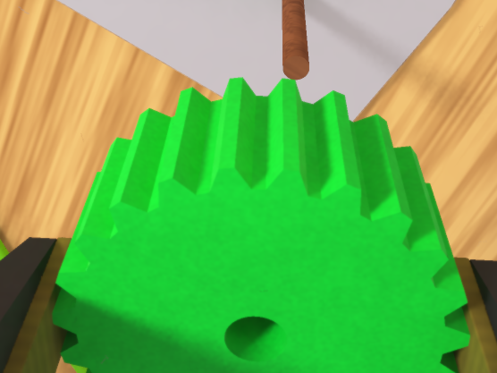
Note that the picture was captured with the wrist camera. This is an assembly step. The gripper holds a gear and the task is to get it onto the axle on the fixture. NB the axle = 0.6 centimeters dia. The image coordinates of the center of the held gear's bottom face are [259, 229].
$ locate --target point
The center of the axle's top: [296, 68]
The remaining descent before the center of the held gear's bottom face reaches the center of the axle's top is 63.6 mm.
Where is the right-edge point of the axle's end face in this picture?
[309, 67]
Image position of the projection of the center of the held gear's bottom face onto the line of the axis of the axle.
[305, 257]
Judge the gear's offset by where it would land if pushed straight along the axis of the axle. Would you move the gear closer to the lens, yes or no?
No
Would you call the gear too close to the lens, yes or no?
Yes
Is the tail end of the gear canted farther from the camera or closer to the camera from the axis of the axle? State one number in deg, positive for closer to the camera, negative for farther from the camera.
0
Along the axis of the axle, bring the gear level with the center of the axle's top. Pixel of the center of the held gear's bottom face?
[265, 47]
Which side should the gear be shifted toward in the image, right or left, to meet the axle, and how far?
Right, 6.7 mm
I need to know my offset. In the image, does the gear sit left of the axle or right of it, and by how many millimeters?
Left of it, 6.7 mm
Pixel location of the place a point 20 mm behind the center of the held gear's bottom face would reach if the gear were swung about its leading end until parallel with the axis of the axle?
[255, 333]
